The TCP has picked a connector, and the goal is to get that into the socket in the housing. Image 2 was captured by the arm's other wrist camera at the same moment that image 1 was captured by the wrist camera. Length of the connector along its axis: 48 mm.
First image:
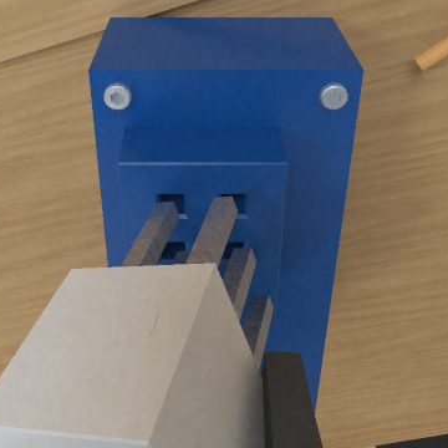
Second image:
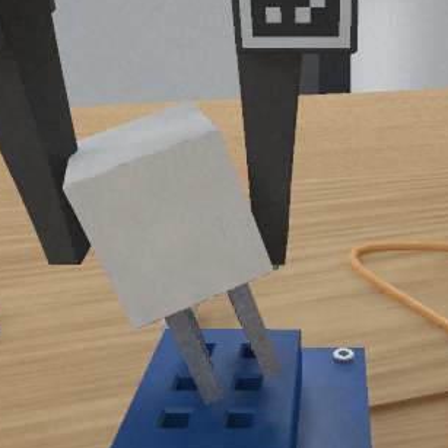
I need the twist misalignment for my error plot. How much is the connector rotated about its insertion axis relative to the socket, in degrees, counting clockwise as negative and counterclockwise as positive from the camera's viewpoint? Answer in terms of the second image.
19°

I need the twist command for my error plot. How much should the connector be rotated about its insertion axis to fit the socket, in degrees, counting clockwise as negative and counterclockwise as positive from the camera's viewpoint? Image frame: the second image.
-19°

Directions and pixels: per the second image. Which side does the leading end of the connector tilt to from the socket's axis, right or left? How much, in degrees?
Right, 17°

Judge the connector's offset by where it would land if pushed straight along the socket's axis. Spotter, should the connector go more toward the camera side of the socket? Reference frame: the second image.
Yes

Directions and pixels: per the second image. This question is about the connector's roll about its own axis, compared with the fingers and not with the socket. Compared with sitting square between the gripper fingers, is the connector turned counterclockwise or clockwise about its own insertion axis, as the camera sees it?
Counterclockwise

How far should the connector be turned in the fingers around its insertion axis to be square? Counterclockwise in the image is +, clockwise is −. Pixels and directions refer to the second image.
-19°
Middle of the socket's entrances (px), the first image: (202, 253)
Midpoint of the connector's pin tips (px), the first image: (216, 256)
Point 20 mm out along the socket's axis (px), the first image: (203, 335)
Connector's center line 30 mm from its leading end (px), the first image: (162, 398)
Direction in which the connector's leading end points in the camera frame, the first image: [0.29, -0.46, 0.84]
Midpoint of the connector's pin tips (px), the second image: (231, 354)
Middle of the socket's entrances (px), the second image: (217, 381)
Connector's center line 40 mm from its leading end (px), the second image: (153, 177)
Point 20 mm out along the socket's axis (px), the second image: (210, 294)
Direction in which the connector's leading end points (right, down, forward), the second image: [0.29, 0.86, 0.43]
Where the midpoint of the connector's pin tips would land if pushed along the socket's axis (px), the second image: (232, 372)
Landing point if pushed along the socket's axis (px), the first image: (215, 240)

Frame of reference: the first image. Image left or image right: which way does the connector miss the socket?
Image right

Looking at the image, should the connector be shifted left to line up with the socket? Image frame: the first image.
Yes

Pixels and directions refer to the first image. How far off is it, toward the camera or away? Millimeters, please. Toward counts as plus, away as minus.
+3 mm

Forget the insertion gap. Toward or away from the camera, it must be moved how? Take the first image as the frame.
Away from the camera
